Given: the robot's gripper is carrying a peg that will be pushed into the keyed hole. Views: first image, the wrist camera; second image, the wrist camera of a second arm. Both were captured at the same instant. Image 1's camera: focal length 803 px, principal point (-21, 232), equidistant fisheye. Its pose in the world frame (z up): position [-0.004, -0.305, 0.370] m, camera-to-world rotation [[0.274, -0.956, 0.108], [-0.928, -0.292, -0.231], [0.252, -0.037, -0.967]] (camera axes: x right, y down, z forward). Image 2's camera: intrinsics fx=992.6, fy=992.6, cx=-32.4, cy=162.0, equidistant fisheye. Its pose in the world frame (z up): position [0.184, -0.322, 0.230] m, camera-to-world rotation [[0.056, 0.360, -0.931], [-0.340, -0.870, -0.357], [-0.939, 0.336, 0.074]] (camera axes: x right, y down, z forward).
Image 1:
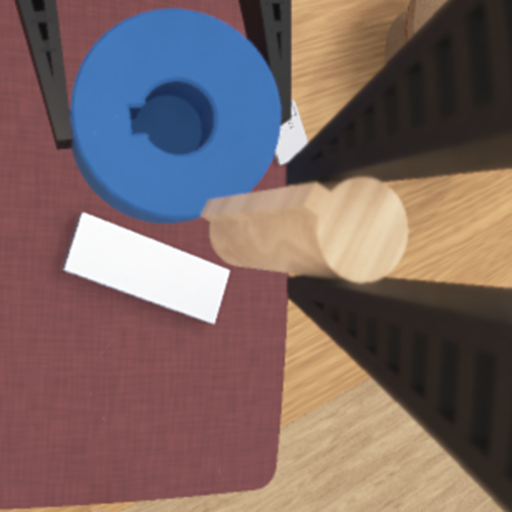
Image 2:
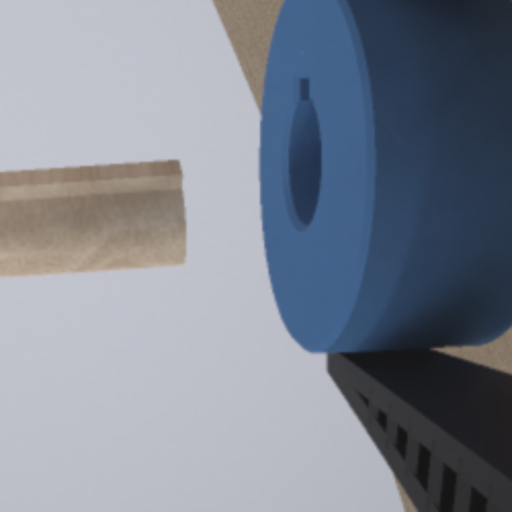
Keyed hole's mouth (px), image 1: (178, 117)
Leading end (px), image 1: (242, 231)
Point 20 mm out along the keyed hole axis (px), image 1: (191, 101)
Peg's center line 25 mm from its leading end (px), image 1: (279, 230)
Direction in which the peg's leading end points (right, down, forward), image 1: [0.02, 0.00, 1.00]
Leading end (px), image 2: (179, 217)
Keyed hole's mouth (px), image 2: (300, 160)
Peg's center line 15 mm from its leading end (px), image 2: (93, 224)
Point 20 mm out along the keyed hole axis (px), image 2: (165, 160)
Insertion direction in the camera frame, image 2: [1.00, 0.00, -0.05]
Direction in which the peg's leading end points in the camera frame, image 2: [0.99, -0.07, -0.09]
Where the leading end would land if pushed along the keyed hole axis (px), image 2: (251, 217)
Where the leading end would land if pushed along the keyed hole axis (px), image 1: (230, 233)
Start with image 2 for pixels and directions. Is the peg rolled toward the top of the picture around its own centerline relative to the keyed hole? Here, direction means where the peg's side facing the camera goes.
No
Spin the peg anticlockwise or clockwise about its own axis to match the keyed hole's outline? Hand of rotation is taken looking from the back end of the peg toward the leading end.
Anticlockwise
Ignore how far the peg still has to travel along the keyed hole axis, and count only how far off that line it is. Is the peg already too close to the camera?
No
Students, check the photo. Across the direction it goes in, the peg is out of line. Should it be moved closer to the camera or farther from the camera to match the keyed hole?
Closer
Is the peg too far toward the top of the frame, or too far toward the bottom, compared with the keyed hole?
Too far toward the bottom
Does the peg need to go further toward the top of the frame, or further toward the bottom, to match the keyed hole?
Further toward the top
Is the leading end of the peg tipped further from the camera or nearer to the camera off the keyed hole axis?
Nearer
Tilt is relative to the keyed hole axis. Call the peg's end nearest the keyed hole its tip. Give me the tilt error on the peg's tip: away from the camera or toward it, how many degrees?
Toward the camera, 2°
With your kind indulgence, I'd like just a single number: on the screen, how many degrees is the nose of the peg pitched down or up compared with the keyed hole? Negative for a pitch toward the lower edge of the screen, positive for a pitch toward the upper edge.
+4°
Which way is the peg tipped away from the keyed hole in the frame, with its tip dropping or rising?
rising
